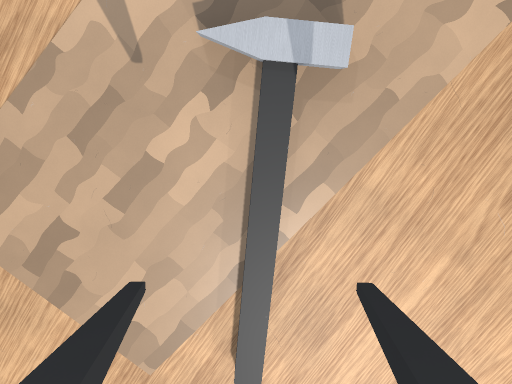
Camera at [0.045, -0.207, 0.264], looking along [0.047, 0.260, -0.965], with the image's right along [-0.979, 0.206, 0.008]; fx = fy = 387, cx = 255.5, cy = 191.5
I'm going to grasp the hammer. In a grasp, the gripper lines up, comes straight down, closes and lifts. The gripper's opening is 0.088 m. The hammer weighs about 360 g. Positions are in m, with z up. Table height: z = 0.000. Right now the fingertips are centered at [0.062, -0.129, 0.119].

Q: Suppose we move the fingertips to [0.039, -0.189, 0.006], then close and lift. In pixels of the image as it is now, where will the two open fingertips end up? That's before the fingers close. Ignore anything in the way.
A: [199, 112] and [333, 113]

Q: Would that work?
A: Yes

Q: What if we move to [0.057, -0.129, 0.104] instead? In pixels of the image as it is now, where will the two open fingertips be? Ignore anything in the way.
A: [165, 267] and [359, 268]

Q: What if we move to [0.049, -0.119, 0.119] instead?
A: [182, 299] and [391, 300]

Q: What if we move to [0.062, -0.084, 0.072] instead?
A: [190, 314] and [346, 315]

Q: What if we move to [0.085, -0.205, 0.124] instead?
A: [19, 115] and [267, 117]
